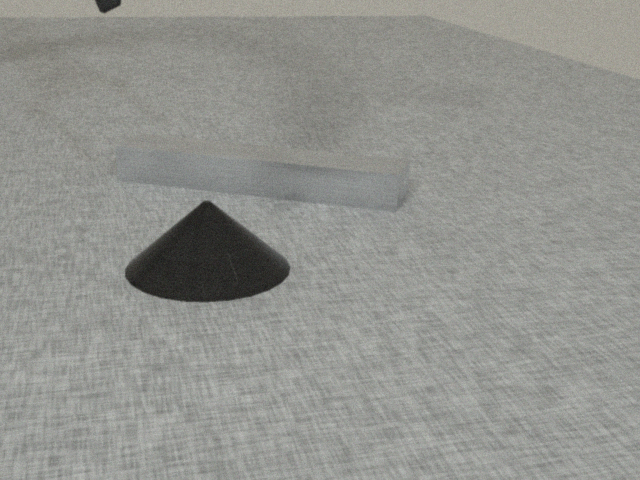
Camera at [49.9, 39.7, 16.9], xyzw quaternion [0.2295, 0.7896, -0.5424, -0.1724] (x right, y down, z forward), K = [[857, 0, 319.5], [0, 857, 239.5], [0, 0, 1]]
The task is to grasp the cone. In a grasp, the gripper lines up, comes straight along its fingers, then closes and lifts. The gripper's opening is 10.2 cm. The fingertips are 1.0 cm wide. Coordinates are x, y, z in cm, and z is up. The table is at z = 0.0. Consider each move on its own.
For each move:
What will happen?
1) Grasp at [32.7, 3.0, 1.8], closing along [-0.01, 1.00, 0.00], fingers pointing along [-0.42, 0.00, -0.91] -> It slips out of the fingers as they lift.
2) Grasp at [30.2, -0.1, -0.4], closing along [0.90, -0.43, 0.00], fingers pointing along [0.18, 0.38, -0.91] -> A finger hits the table on the way in.
